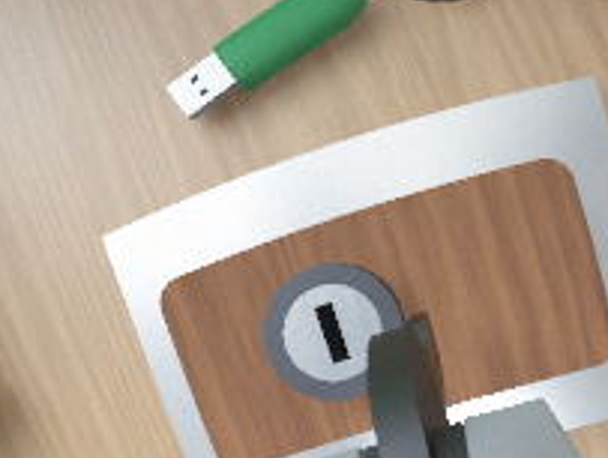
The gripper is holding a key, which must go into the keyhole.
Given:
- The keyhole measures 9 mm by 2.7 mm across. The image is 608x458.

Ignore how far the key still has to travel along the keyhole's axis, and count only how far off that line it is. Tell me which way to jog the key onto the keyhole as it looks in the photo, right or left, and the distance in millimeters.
Left, 13.2 millimeters
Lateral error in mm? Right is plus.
13.2 mm
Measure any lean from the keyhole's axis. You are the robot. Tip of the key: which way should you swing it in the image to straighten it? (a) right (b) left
a
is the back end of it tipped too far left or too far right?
right
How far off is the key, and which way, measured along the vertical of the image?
2.2 mm toward the top
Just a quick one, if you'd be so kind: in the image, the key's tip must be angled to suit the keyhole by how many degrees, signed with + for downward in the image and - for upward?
+16°
